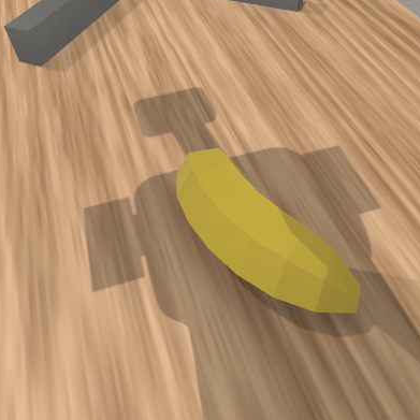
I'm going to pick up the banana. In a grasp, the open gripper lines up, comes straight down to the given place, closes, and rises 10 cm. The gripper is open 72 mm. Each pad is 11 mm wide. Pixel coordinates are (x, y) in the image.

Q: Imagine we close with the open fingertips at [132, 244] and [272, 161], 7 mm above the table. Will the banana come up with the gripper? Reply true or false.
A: true
